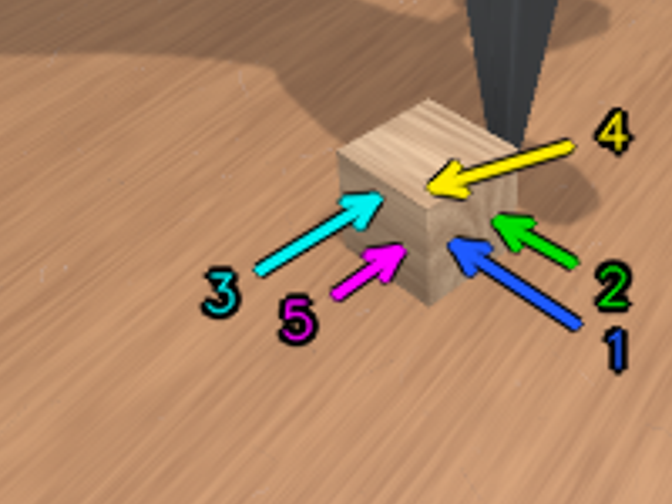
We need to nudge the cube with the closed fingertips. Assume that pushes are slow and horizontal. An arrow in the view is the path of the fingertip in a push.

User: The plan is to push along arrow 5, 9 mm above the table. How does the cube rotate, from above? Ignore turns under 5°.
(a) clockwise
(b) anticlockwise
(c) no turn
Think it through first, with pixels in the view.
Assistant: The push goes from [336, 294] to [398, 250].
In the view, it goes mostly right.
The center of mass is at [428, 199]. Projected to the push's height, it's at [429, 227].
The push's line passes through the center of mass.
Pushing right, through the center of mass, slides it with almost no turn.
Answer: c
